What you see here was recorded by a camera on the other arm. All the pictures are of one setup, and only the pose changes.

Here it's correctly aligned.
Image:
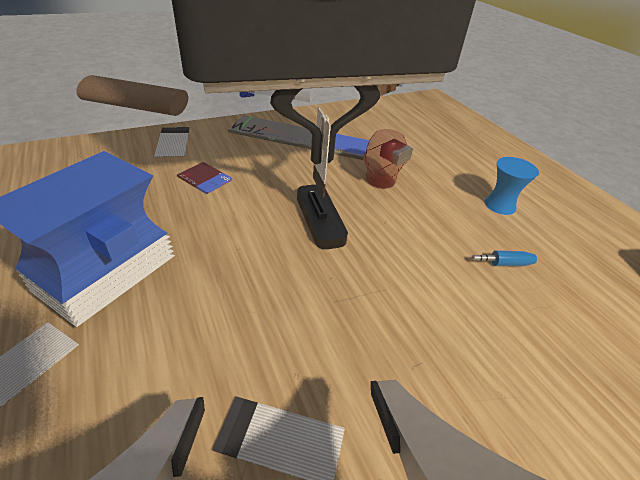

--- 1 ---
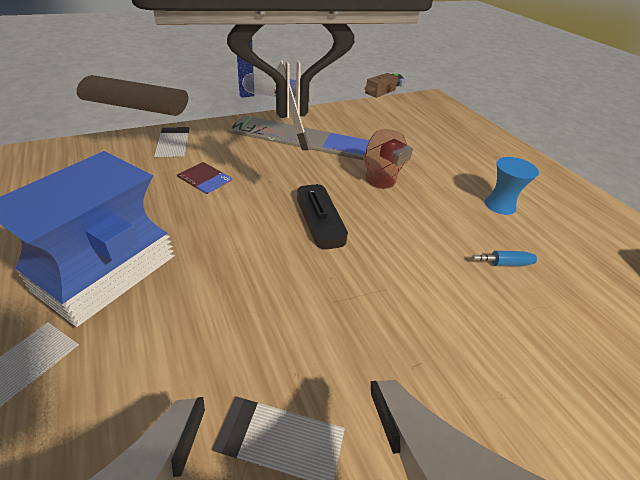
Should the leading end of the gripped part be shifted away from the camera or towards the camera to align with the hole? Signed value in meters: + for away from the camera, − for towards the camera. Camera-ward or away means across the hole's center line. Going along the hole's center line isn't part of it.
+0.0030

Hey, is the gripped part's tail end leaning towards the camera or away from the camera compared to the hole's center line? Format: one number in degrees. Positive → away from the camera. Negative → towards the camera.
+25

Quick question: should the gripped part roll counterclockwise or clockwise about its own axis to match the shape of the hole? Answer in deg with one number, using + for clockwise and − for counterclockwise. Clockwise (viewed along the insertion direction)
0

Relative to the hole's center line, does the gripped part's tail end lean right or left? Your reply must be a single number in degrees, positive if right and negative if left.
-21

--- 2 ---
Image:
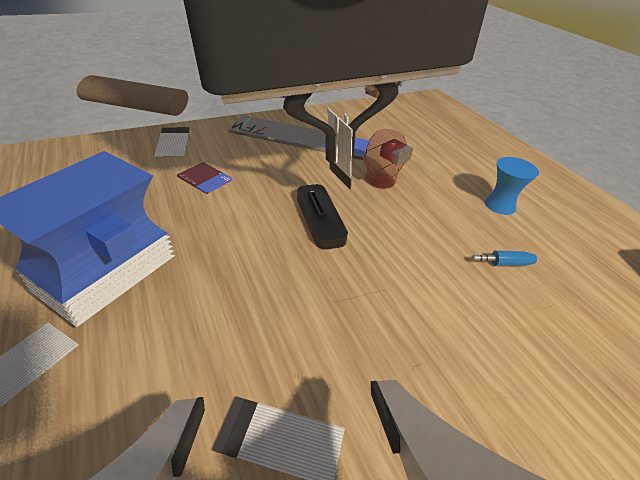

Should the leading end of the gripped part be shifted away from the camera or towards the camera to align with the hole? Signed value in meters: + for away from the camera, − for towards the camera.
-0.0096

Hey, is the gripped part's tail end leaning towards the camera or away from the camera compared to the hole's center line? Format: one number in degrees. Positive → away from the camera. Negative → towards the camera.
-14

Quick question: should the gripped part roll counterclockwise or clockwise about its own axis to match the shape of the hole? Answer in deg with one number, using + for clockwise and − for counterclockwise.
+18

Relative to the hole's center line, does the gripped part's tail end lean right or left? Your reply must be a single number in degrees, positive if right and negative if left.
-5

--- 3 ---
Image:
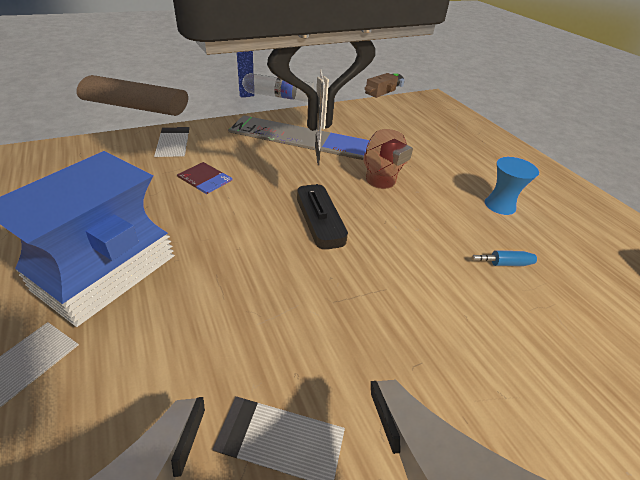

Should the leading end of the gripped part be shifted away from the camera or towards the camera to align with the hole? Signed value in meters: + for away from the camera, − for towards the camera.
-0.0078

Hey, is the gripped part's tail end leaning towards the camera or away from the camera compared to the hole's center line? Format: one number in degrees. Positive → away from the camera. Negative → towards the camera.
0

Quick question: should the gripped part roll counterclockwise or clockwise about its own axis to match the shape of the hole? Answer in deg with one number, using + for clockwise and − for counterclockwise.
-12

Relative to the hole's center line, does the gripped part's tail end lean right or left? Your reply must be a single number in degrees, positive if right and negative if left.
0

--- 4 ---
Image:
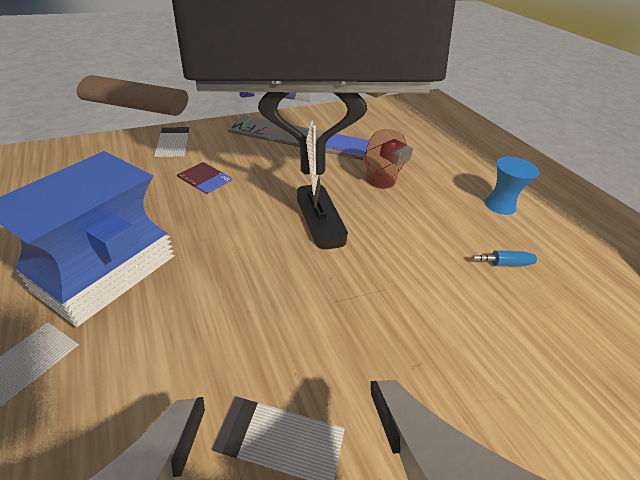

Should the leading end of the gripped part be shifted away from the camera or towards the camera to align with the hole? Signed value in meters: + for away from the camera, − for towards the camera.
-0.0004

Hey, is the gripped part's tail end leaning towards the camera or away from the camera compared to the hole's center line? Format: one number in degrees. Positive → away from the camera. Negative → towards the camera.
-3

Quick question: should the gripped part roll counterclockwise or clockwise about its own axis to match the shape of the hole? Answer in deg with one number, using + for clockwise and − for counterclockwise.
-24

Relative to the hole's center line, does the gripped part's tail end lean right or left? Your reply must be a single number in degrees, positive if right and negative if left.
-9

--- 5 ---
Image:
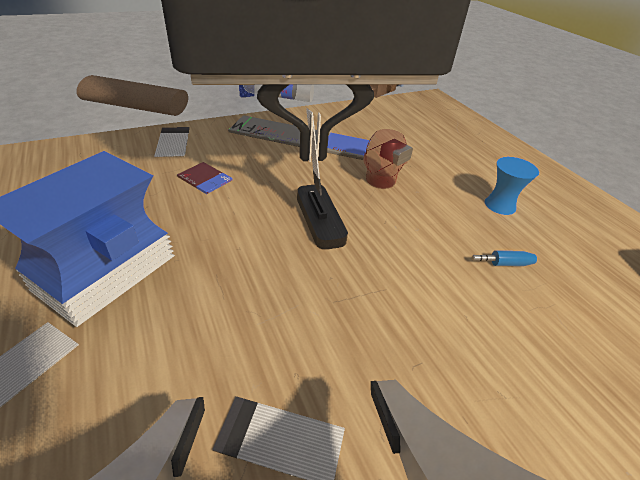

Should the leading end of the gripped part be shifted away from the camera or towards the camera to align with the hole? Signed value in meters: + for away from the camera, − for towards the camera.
+0.0036

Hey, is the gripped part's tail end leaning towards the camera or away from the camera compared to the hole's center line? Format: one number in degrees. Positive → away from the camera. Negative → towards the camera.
+17

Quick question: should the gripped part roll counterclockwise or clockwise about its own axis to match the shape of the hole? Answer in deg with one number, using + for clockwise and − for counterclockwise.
-7

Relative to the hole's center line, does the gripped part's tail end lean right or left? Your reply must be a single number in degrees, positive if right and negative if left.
-10

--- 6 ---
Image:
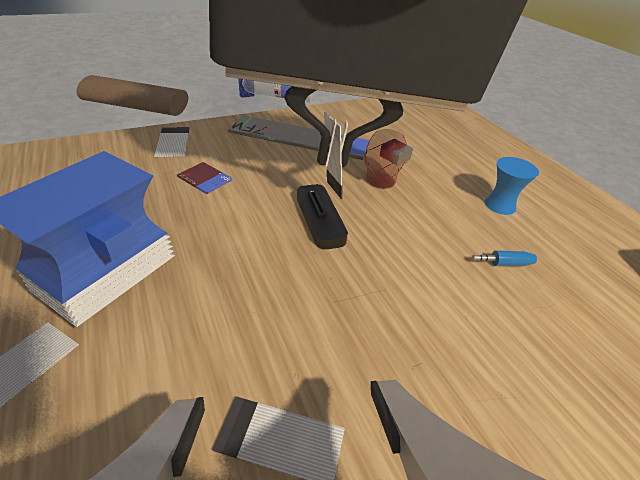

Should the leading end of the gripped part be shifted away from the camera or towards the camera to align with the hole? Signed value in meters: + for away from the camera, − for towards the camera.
-0.0030

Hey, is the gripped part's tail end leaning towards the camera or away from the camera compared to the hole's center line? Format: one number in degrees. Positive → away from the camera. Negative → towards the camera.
+2

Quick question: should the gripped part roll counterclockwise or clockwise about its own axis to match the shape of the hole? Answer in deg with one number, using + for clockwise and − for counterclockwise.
+6

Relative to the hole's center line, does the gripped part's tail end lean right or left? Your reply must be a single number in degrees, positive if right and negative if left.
-7

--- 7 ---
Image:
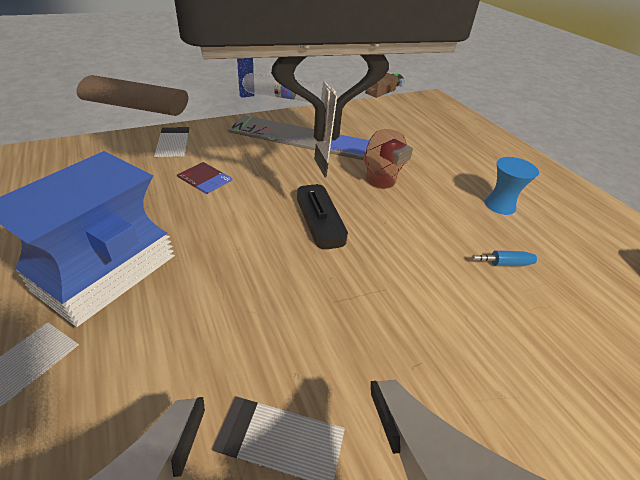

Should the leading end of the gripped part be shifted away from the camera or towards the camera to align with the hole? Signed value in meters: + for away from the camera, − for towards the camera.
+0.0021

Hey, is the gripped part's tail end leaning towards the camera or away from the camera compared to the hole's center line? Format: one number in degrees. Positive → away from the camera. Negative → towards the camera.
+2

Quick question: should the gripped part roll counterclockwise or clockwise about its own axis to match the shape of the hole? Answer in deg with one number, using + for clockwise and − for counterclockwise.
0

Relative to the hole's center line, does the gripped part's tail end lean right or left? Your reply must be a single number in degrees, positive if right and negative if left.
+2
